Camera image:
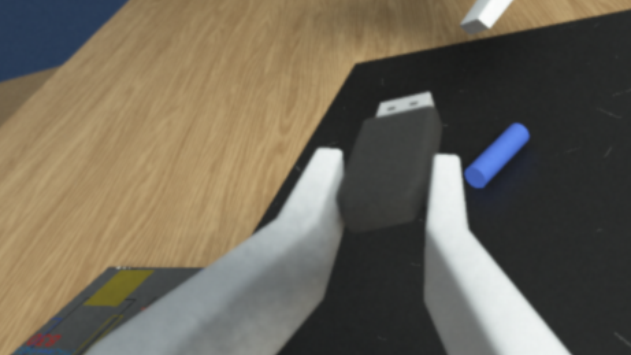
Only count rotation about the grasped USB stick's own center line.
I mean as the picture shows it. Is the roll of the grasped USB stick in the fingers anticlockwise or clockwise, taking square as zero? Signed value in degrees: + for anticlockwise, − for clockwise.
17

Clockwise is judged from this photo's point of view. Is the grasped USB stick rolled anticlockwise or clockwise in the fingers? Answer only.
anticlockwise

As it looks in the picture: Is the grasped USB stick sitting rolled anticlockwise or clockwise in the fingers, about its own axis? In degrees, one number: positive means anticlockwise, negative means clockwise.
17

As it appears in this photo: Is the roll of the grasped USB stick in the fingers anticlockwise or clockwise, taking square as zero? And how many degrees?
anticlockwise, 17 degrees
